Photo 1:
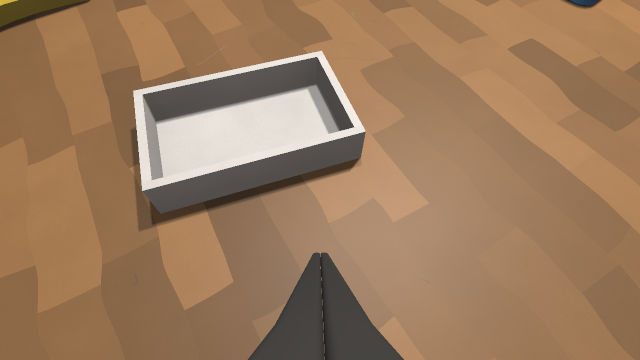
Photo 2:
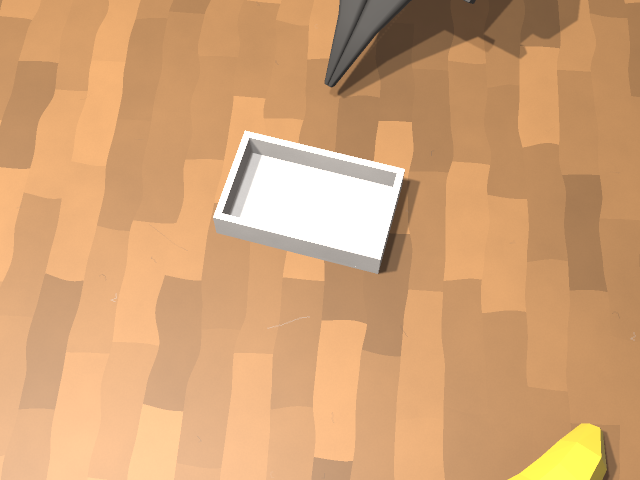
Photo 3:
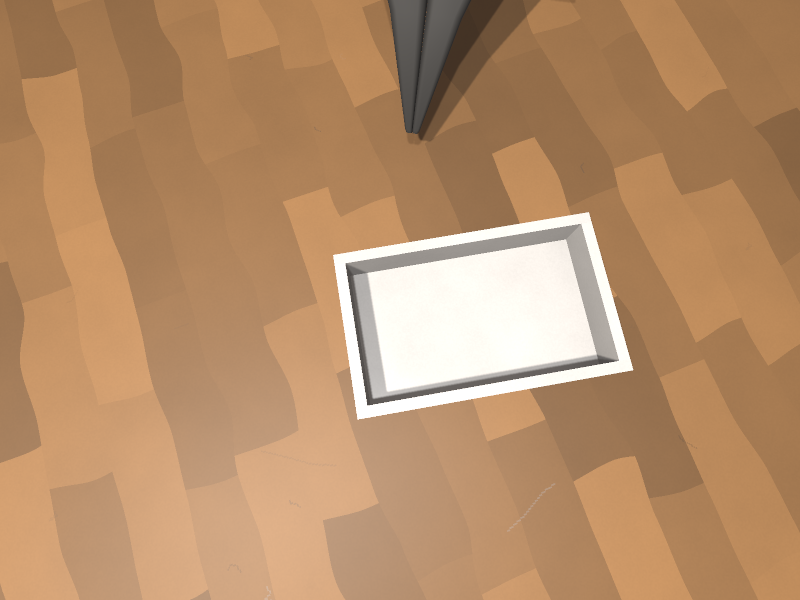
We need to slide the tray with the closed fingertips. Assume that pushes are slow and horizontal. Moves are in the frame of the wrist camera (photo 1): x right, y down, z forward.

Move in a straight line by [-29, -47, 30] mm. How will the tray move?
It slides along with almost no turn.
